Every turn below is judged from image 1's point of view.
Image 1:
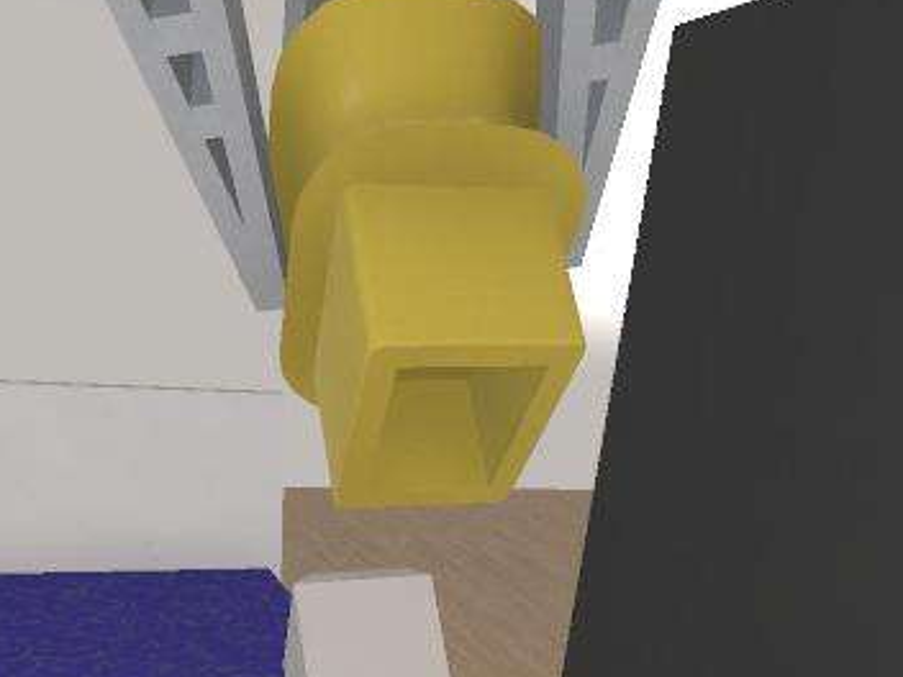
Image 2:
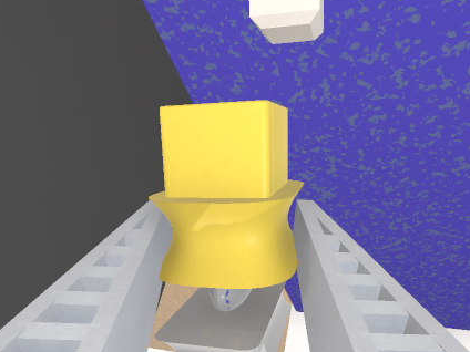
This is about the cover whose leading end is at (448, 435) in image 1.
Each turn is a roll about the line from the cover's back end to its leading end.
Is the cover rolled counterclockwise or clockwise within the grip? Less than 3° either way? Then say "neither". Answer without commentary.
Clockwise
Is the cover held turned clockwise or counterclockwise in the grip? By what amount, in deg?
Clockwise, 14.8°
